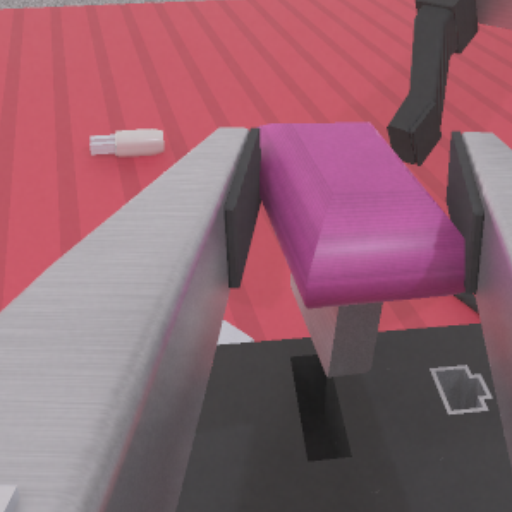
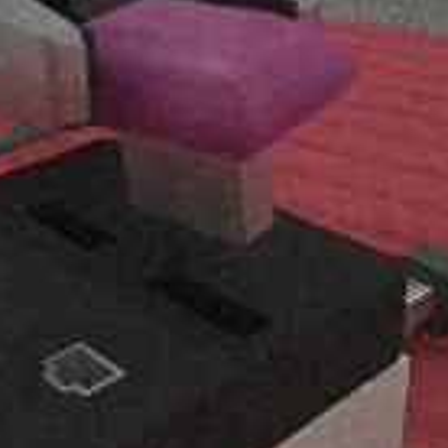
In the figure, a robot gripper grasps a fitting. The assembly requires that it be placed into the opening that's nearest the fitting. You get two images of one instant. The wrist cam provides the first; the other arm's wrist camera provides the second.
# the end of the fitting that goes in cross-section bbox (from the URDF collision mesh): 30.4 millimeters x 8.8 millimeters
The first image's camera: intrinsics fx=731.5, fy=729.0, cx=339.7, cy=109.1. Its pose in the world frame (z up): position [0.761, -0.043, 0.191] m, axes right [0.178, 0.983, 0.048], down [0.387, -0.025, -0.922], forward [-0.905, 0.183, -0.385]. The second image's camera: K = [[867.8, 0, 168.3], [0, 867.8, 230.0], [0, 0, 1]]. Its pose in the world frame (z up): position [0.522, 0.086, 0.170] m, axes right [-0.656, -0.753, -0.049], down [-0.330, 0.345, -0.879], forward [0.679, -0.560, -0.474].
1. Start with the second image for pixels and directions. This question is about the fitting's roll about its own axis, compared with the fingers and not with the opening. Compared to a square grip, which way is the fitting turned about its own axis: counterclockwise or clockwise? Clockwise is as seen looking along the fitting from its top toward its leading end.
counterclockwise
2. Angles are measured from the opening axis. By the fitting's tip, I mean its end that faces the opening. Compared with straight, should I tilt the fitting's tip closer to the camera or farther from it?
Closer to the camera.
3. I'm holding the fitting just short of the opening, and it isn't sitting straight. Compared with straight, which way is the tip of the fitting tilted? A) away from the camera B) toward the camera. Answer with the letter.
A
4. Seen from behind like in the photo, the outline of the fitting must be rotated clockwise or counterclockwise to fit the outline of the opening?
clockwise
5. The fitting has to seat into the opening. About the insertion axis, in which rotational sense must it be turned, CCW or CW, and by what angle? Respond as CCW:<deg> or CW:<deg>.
CW:7
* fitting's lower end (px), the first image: (326, 326)
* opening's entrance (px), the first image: (318, 402)
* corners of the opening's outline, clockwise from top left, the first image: (290, 356), (327, 353), (352, 456), (307, 461)
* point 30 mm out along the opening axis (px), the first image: (323, 292)
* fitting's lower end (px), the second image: (199, 216)
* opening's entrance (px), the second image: (206, 301)
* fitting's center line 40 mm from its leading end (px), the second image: (178, 23)
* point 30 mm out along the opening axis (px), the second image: (201, 174)
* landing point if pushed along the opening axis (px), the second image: (203, 303)
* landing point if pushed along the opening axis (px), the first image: (322, 402)
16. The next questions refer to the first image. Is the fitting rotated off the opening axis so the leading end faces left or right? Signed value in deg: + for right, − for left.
-4
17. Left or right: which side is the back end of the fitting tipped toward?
Right
